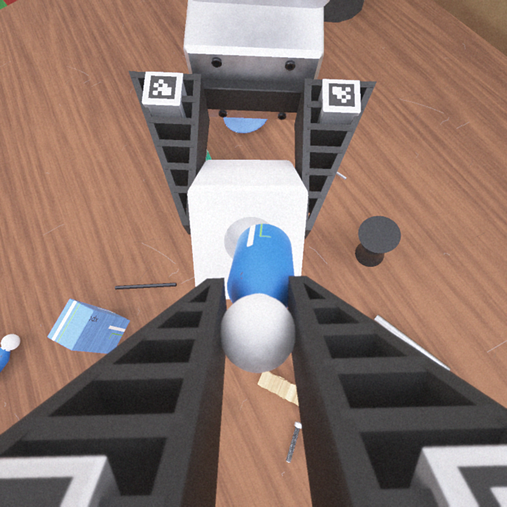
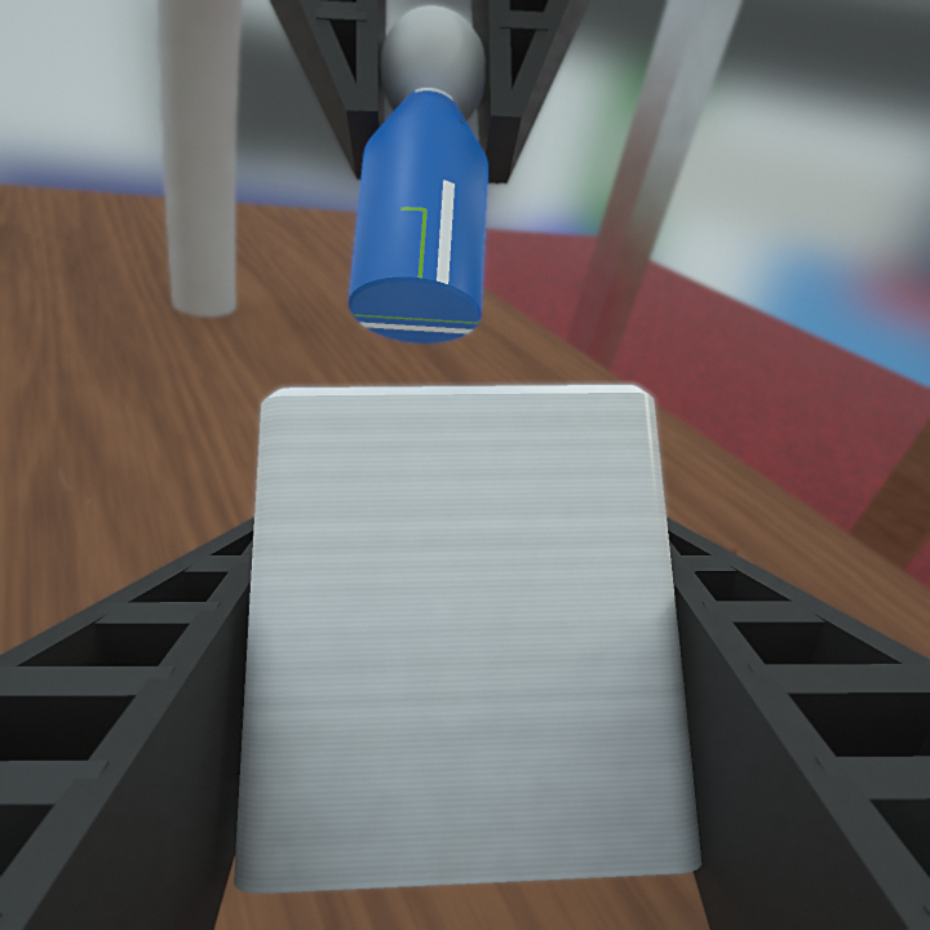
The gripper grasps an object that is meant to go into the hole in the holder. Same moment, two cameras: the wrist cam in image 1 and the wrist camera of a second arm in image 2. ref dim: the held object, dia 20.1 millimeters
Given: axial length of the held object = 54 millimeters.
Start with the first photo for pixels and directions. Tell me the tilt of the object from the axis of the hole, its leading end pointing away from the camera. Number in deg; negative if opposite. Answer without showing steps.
+0.3
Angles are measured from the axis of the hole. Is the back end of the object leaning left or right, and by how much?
Left, 4.3°
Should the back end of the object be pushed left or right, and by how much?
Right, 4.3°
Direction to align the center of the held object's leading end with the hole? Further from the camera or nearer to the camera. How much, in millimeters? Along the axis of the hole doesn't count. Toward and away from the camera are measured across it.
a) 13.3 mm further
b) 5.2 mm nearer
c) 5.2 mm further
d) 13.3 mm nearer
c
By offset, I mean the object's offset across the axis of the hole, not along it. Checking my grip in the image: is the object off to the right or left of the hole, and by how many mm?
Right, 5.0 mm
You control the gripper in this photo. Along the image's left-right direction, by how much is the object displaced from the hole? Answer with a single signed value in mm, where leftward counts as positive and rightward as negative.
-5.0 mm
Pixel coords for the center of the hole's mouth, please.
(250,242)
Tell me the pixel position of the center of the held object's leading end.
(264,248)
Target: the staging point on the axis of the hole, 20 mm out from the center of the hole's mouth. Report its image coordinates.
(251,265)
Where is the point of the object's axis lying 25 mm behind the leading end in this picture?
(261,286)
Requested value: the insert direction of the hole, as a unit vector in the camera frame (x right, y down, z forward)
[-0.01, -0.46, 0.89]
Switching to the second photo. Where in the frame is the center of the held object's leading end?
(415,315)
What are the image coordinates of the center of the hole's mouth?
(447,437)
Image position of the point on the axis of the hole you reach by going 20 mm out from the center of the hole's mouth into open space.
(445,317)
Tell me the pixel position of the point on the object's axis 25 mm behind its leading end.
(425,173)
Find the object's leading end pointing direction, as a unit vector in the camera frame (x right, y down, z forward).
[-0.05, 0.97, -0.23]
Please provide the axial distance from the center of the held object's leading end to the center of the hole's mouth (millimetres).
17.5
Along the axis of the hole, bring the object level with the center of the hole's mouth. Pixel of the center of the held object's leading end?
(415,427)
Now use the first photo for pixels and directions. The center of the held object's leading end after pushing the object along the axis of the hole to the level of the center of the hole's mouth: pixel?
(262,229)
